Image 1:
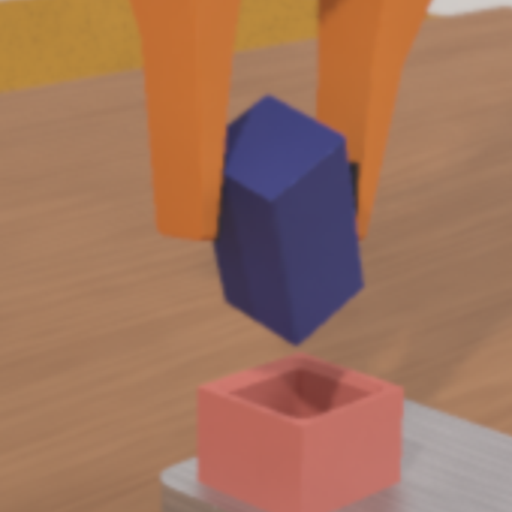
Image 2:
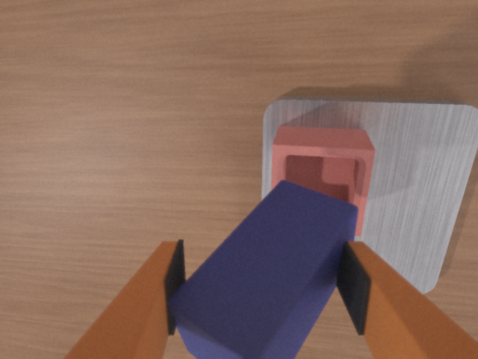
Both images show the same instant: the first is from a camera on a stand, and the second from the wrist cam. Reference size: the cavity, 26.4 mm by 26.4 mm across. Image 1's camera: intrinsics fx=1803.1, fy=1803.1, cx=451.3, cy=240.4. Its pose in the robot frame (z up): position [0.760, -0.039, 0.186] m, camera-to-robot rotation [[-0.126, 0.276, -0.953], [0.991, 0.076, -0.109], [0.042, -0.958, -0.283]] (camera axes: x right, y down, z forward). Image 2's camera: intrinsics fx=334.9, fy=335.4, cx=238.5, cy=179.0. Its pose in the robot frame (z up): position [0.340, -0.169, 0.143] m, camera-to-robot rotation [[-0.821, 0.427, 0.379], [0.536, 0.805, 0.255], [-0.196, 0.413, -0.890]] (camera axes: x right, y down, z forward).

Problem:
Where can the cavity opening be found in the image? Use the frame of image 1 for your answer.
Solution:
(301, 387)

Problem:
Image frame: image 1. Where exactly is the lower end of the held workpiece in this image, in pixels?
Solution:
(294, 293)

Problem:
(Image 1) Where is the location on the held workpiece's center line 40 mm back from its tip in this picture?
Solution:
(273, 171)

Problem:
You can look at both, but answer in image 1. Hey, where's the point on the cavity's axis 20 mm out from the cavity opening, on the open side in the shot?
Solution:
(302, 307)

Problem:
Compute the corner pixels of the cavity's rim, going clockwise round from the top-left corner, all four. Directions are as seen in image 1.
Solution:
(222, 386), (300, 359), (379, 387), (302, 416)

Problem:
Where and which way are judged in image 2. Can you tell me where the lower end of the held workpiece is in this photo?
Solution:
(316, 221)

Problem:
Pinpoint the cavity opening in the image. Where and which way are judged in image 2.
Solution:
(318, 192)

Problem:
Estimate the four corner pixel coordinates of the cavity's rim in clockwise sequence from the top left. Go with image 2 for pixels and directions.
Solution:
(283, 156), (360, 160), (351, 226), (280, 219)

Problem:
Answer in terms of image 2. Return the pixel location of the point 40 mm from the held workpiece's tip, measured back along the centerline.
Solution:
(236, 328)

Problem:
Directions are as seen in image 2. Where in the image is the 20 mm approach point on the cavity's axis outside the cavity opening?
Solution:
(319, 220)

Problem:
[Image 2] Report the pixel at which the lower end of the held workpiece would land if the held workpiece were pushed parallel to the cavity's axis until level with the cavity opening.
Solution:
(315, 187)

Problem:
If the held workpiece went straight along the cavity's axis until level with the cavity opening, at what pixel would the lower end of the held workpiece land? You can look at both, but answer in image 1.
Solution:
(292, 386)

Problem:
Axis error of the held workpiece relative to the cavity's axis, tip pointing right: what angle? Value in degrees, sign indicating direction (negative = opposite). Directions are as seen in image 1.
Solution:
7

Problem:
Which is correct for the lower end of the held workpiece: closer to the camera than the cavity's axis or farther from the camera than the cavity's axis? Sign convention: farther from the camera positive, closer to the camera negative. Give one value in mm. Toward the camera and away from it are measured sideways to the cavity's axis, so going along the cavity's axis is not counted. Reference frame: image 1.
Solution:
0.5

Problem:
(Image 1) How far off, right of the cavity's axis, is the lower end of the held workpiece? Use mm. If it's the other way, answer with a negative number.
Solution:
-2.1

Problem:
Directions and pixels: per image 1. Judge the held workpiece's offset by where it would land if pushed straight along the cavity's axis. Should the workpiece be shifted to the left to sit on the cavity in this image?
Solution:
No

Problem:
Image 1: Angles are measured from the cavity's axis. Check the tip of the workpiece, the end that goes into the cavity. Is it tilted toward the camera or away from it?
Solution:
Away from it
